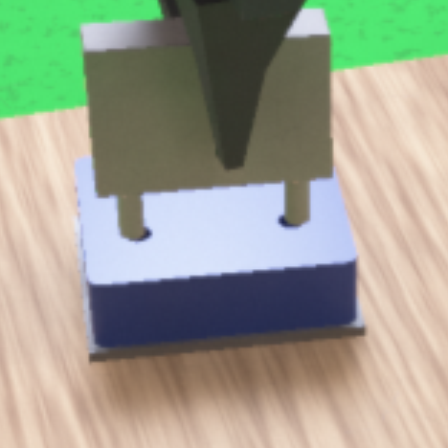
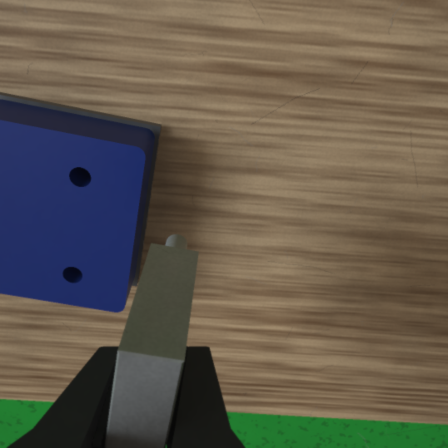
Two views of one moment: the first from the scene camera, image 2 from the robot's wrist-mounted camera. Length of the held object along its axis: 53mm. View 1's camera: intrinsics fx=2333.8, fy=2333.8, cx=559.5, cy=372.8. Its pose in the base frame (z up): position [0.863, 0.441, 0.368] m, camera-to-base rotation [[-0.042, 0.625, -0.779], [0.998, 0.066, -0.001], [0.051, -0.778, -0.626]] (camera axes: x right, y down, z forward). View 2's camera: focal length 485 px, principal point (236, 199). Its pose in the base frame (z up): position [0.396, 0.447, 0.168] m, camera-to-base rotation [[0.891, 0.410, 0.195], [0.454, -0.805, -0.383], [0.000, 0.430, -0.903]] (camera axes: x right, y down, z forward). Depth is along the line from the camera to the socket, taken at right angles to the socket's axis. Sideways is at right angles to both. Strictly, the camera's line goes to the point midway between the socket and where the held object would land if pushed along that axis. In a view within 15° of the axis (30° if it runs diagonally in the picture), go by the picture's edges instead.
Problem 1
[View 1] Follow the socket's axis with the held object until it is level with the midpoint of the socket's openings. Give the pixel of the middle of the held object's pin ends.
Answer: (219, 310)

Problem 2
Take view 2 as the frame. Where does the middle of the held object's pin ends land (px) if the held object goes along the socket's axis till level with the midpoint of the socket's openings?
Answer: (176, 253)

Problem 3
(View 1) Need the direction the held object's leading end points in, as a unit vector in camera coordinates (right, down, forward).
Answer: [-0.05, 0.78, 0.63]

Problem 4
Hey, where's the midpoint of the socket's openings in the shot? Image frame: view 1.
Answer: (215, 227)

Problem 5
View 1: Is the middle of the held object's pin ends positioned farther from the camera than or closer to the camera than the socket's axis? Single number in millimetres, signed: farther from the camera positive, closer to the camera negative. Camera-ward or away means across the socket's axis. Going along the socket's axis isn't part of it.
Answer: -35.0

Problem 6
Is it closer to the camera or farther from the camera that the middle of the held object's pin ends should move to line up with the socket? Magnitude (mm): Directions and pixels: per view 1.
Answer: farther, 35.0 mm

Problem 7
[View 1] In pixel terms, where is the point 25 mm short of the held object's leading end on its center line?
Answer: (211, 137)

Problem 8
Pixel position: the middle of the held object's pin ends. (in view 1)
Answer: (215, 226)

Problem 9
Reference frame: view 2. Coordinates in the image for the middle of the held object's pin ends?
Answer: (167, 296)

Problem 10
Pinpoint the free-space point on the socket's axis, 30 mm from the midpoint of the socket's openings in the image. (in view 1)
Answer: (210, 126)

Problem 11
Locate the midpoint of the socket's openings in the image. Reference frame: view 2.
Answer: (76, 228)

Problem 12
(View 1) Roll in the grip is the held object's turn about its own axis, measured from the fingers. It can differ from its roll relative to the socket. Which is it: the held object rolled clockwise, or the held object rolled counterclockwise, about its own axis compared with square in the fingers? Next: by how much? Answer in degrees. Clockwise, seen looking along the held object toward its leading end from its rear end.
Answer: clockwise, 12°

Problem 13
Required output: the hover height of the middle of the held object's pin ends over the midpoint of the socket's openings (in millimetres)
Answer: 24.8 mm

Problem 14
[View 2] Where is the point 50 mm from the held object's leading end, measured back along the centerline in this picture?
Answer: (136, 441)

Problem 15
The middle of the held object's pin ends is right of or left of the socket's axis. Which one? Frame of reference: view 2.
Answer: right

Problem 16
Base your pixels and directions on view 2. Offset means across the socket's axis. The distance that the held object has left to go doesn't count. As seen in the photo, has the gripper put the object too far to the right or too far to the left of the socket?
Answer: It has put it too far to the right.
